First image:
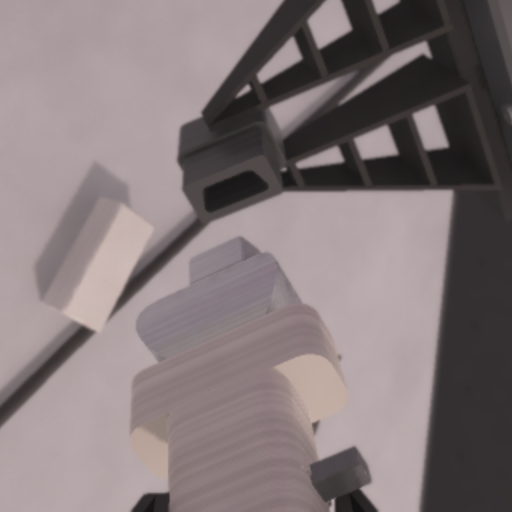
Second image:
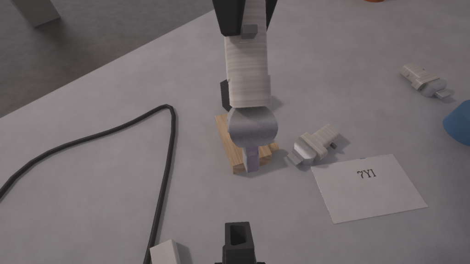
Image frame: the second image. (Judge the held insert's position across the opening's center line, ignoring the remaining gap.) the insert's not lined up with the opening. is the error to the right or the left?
to the right

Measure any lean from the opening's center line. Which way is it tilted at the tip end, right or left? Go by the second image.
right

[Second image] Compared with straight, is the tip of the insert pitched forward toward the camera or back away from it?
The tip is pitched back away from the camera.

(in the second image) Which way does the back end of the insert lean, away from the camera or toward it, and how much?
Toward the camera, 4 degrees.
